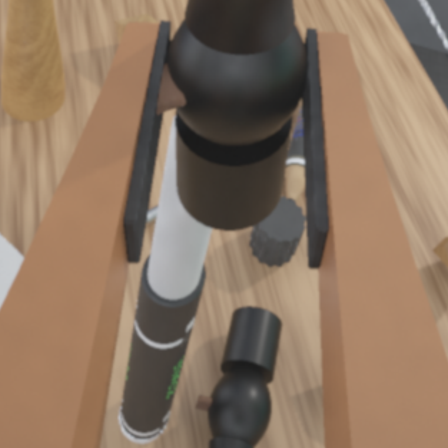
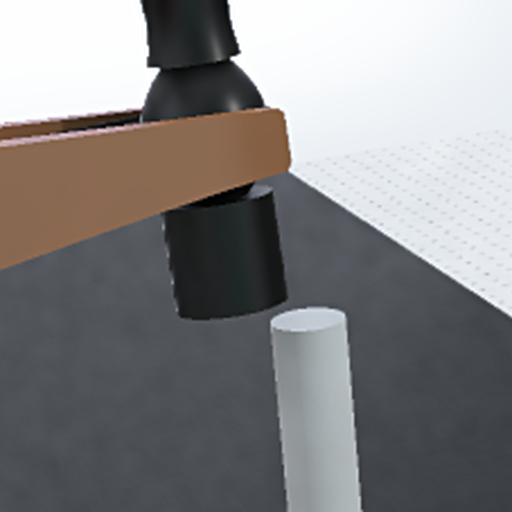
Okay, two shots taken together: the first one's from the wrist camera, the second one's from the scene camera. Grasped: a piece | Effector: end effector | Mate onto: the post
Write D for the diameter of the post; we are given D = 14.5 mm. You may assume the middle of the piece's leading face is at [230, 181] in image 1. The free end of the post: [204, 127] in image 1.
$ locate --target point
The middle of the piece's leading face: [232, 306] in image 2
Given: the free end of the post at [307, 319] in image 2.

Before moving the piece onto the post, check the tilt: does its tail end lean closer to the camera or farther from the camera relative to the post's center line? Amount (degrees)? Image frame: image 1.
1.1° closer

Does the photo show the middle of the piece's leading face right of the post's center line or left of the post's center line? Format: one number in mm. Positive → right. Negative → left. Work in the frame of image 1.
7.8

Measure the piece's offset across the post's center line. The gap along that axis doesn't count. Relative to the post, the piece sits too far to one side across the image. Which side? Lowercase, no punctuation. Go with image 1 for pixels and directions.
right

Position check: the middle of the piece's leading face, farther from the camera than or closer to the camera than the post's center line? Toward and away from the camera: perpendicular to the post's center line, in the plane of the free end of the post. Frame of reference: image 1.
closer

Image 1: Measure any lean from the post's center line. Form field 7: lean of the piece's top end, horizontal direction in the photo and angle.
Left, 6.6°

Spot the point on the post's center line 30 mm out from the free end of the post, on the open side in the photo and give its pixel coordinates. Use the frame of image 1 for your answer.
[224, 32]

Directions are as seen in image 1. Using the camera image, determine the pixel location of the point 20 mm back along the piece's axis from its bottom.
[234, 116]

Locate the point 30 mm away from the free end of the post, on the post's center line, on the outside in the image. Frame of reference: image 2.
[294, 164]

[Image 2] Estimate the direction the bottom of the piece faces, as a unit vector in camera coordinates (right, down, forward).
[0.14, 0.94, 0.32]

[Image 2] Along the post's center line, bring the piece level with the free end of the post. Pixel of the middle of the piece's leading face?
[237, 347]

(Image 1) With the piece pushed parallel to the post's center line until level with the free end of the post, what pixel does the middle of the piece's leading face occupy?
[224, 204]

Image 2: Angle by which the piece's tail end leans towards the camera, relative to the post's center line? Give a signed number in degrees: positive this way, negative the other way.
-5.9

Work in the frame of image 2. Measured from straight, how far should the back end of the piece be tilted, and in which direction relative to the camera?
5.9°, toward the camera
